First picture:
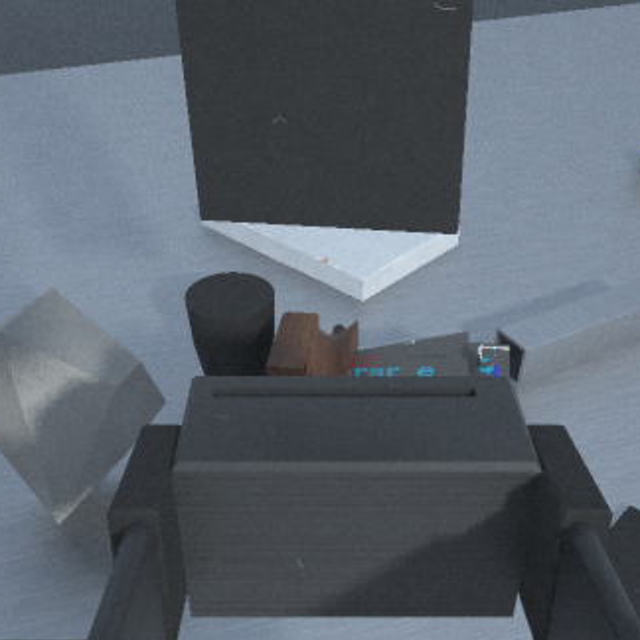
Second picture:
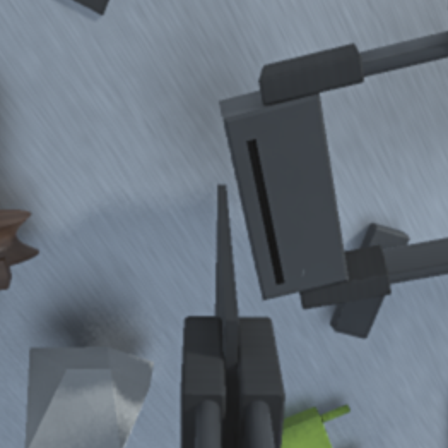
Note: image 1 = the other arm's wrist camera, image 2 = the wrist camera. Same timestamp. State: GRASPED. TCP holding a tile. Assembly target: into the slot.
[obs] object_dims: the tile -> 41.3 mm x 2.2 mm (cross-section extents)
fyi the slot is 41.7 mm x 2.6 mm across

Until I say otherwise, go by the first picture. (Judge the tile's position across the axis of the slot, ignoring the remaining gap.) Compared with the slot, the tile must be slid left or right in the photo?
Right
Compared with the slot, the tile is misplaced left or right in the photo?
Left
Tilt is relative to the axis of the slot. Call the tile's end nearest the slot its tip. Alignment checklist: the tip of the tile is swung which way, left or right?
right
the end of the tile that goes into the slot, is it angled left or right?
right
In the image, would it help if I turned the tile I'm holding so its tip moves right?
No
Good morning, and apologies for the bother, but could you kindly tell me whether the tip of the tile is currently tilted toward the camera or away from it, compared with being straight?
Toward
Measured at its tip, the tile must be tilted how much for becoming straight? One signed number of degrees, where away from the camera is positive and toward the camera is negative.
+2°
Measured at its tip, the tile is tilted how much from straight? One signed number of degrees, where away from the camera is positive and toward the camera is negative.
-2°
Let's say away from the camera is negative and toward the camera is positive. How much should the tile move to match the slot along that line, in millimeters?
+15 mm
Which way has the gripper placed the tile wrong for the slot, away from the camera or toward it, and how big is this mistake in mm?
Away from the camera, 15 mm.
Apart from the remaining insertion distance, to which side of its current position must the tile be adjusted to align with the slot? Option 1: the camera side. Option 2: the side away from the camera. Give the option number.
1
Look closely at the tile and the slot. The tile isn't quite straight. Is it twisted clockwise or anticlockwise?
clockwise
